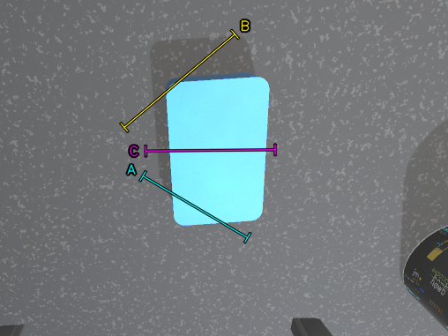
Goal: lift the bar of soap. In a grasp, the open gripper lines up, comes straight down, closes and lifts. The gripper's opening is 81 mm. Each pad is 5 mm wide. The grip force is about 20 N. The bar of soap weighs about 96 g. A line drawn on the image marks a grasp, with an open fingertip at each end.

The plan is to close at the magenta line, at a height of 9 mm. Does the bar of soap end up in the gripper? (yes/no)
yes
